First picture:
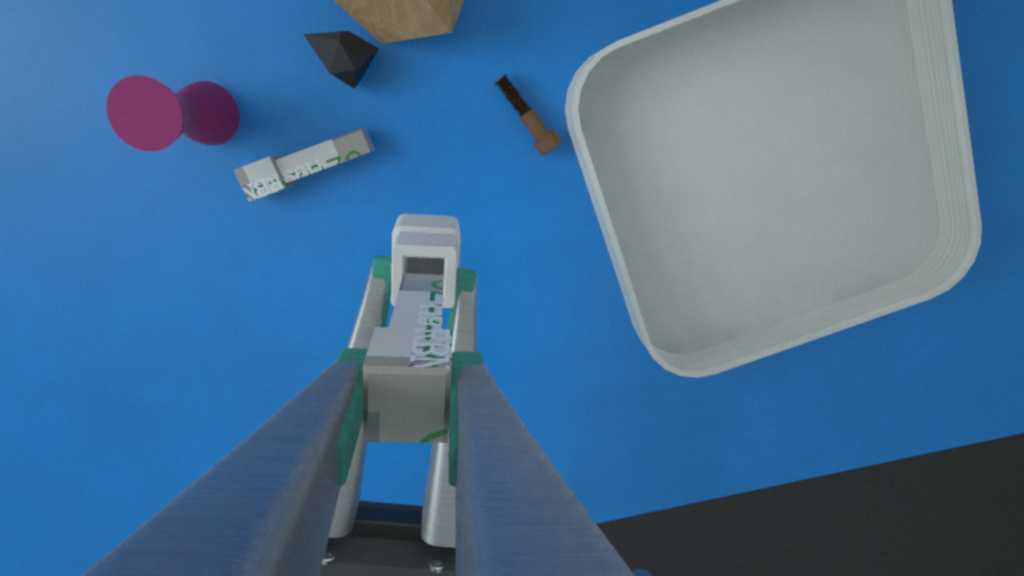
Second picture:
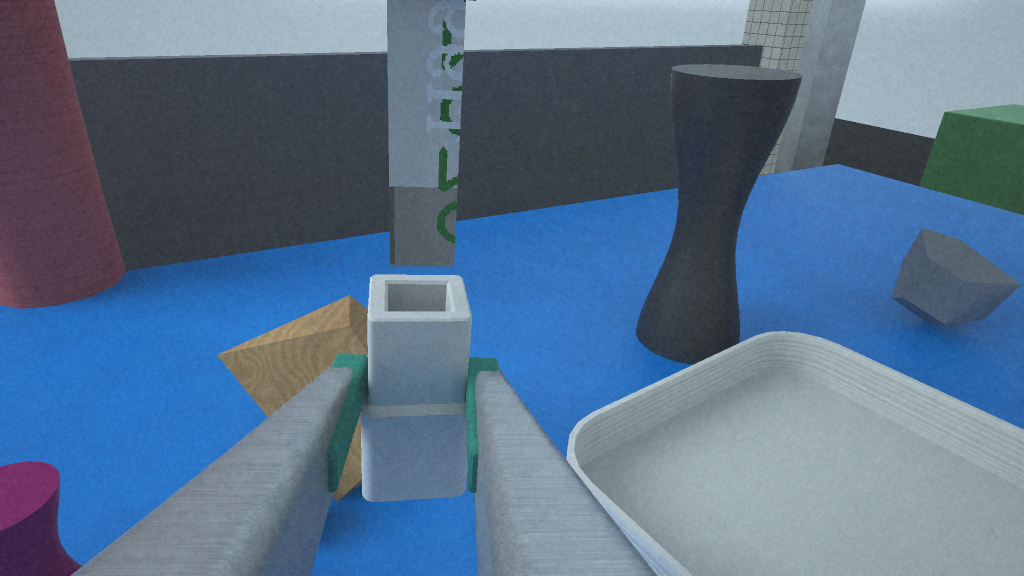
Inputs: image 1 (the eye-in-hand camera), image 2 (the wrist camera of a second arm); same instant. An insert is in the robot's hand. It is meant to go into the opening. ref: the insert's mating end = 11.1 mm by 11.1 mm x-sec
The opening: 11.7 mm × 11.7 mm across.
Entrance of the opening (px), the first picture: (424, 277)
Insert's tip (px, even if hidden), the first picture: (423, 292)
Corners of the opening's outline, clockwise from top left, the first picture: (404, 257), (445, 258), (443, 297), (403, 295)
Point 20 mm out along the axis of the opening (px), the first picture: (421, 298)
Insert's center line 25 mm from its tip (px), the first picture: (418, 327)
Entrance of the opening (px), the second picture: (418, 295)
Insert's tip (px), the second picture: (421, 254)
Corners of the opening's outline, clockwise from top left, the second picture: (387, 281), (446, 281), (452, 309), (387, 309)
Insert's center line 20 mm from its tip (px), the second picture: (422, 146)
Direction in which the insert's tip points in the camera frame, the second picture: [-0.09, 0.88, 0.48]
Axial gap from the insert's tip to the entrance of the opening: 9.4 mm
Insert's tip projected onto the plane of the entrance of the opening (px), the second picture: (419, 299)
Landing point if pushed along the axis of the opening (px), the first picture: (424, 282)
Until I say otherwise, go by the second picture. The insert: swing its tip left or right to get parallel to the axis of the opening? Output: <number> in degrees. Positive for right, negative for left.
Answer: -0.9
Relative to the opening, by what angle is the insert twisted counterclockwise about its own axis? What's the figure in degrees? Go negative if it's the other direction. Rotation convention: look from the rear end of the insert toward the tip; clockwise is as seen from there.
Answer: 0.0
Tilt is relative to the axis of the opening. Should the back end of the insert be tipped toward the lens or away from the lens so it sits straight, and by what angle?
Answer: Away from the lens, 2.0°
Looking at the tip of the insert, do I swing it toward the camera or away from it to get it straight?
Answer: Toward
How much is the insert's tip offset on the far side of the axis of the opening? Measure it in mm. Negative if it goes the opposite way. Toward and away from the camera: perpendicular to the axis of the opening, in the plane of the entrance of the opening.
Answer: -1.7
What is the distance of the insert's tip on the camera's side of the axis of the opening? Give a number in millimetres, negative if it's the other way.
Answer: 1.7
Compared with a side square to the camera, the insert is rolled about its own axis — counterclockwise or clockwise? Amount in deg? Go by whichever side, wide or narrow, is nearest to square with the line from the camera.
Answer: 2.9° counterclockwise
